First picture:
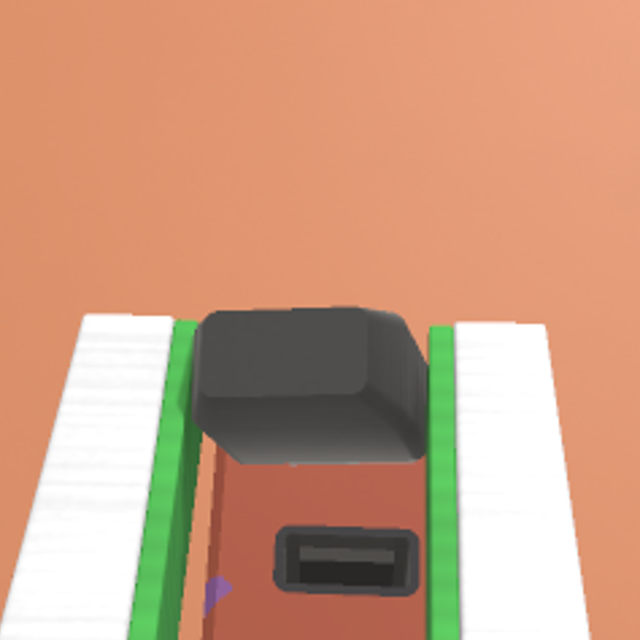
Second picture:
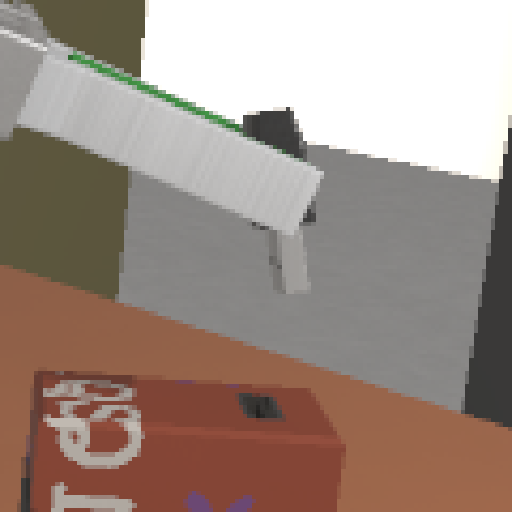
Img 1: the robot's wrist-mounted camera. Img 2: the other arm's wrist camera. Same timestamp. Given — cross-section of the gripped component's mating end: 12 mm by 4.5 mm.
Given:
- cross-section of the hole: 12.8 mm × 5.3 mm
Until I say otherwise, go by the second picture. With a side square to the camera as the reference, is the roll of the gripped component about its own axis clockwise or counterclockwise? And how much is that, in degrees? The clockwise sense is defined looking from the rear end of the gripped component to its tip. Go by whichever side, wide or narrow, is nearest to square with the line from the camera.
Hard to tell from this view: probably between 6.0° clockwise and 24.0° counterclockwise. A closer look or another angle would help.
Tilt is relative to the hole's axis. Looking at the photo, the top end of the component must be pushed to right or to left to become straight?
right
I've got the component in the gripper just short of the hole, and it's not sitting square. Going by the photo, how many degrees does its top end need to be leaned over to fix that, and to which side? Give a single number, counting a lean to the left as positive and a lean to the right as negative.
-14.9°
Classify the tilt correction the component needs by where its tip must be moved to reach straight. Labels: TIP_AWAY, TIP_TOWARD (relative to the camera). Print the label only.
TIP_AWAY
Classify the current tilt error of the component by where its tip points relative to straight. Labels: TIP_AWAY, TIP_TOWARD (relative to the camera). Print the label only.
TIP_TOWARD
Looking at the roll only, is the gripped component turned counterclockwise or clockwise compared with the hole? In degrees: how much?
Counterclockwise, 0.1°
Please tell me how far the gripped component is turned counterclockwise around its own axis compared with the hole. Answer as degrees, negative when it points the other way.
+0.1
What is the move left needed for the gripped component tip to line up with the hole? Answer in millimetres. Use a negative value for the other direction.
+3.0
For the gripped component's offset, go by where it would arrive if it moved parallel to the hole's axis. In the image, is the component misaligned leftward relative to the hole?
No
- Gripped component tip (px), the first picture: [353, 440]
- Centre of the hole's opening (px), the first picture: [347, 560]
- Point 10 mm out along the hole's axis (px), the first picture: [349, 521]
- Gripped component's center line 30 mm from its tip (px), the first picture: [290, 359]
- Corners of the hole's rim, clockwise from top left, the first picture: [284, 533], [411, 538], [410, 587], [282, 583]
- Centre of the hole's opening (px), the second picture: [259, 406]
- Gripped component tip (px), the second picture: [291, 291]
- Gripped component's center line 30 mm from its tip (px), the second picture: [268, 124]
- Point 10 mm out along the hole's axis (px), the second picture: [266, 354]
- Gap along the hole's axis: 22.0 mm
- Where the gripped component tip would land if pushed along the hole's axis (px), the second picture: [276, 407]
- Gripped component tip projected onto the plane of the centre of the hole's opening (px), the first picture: [348, 532]
